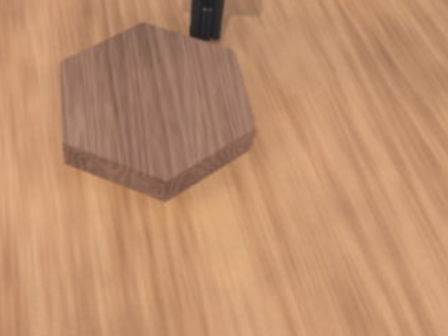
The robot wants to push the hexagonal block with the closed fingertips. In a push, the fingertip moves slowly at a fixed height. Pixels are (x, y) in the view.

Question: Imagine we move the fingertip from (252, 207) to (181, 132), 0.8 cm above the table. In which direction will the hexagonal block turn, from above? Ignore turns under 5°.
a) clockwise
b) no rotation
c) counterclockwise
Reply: b
